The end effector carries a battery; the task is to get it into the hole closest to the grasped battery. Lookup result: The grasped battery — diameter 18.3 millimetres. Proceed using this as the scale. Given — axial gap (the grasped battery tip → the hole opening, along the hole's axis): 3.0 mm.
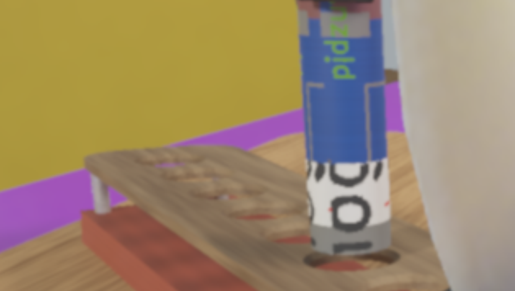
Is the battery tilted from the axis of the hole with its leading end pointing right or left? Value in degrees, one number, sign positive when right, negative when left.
0
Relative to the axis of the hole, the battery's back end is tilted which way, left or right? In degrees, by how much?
0°
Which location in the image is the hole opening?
(352, 258)
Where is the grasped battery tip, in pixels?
(351, 245)
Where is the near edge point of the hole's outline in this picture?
(352, 269)
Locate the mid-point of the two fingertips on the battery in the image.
(334, 8)
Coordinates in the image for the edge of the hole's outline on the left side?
(308, 259)
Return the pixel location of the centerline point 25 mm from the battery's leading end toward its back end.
(346, 141)
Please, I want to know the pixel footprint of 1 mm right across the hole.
4.4
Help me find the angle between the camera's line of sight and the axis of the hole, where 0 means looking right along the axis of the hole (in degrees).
75
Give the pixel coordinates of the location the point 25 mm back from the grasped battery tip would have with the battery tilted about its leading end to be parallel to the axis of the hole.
(346, 141)
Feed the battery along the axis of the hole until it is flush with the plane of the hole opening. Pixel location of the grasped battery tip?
(352, 257)
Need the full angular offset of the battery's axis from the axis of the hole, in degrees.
0
